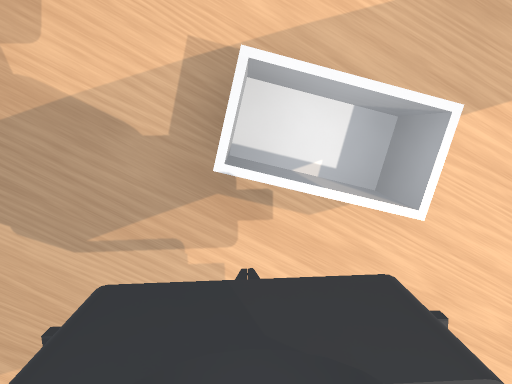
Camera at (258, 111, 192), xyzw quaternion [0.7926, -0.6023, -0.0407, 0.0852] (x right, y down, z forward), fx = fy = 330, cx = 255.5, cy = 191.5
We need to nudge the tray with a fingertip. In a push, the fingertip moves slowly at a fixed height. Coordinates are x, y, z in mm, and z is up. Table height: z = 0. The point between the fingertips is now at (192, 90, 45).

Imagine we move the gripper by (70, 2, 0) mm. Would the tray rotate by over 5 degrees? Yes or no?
Yes
